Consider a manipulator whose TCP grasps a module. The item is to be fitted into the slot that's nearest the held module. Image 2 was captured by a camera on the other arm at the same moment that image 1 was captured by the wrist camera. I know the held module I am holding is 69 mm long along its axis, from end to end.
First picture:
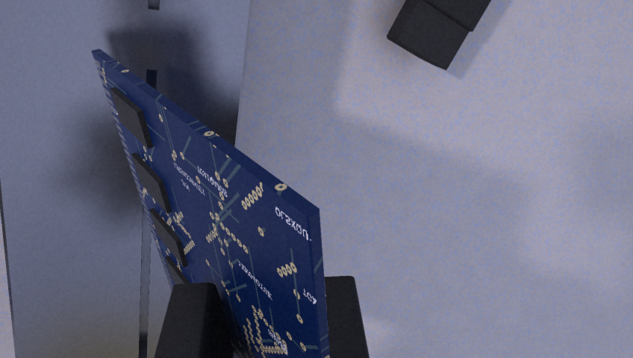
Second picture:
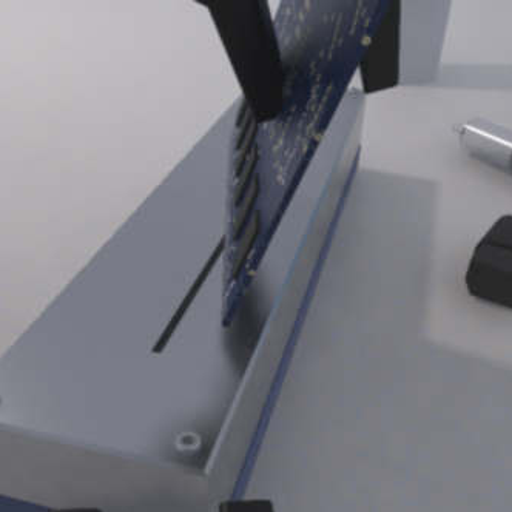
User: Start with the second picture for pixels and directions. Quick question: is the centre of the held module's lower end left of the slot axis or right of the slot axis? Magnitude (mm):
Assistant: 3 mm right

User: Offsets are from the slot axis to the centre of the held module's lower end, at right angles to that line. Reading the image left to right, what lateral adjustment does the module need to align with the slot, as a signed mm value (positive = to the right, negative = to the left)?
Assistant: -3 mm
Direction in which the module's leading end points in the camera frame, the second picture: [-0.34, 0.62, 0.71]
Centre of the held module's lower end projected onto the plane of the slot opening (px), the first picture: [152, 207]
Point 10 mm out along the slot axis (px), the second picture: [215, 220]
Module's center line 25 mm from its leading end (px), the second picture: [262, 133]

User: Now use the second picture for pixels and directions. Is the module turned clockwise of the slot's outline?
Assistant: No.

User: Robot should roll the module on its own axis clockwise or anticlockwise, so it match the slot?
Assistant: clockwise

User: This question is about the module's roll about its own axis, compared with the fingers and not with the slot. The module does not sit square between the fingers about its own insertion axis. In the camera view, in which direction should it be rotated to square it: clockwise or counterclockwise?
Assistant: Clockwise

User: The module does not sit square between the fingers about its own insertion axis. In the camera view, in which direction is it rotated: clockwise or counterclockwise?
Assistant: Counterclockwise
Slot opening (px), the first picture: [146, 233]
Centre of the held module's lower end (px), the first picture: [151, 221]
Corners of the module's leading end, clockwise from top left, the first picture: [94, 60], [102, 58], [190, 329], [184, 331]
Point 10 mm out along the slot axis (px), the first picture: [145, 254]
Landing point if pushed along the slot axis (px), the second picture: [228, 241]
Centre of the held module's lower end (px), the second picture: [228, 216]
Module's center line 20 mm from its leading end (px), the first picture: [187, 265]
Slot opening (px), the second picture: [216, 254]

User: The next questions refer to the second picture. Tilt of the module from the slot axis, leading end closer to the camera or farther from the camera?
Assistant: Farther

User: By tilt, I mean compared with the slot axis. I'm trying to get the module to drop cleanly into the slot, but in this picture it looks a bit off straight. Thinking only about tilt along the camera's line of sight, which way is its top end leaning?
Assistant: Toward the camera

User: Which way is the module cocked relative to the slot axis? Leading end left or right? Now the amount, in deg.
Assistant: 20 deg left

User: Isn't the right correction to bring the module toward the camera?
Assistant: Yes

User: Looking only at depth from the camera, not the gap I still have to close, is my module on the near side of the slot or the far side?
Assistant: It's on the far side.
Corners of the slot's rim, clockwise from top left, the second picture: [252, 189], [259, 190], [162, 349], [153, 347]
